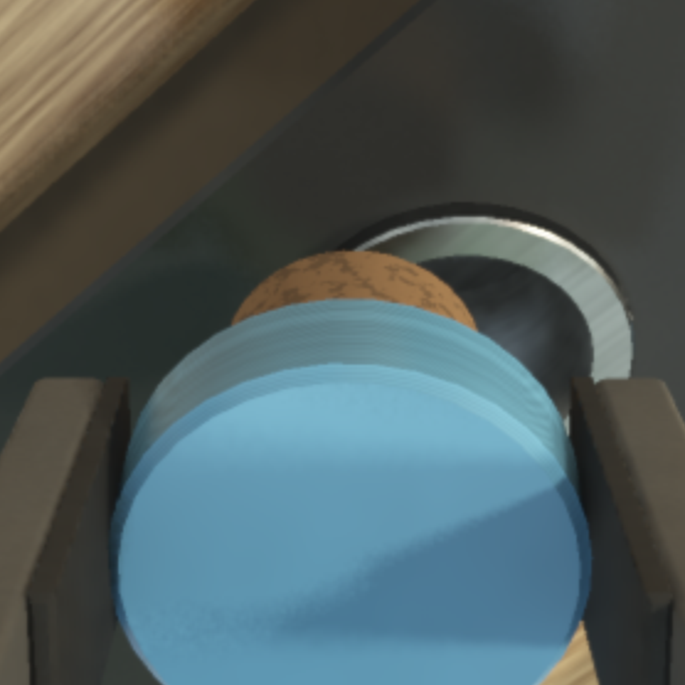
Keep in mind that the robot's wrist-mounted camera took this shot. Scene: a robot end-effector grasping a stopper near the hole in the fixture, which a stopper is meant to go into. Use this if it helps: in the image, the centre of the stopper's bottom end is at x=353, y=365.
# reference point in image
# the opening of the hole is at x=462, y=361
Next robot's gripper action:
Swing the stopper's tail end 8° away from the viewer, pivoting on its leading end. Move the stopper 11 mm to the right and 12 mm away from the viewer. Then push it straight in.
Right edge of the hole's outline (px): x=593, y=356
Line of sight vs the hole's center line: 39°
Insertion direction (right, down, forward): [0.00, -0.52, 0.85]
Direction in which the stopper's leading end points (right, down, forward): [0.01, -0.40, 0.92]
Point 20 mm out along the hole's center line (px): x=474, y=495
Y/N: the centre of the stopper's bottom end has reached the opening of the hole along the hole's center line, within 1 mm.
No
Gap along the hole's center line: 15 mm
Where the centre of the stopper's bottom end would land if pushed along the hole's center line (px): x=353, y=273
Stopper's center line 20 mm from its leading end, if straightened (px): x=353, y=516
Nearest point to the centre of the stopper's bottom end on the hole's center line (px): x=470, y=456
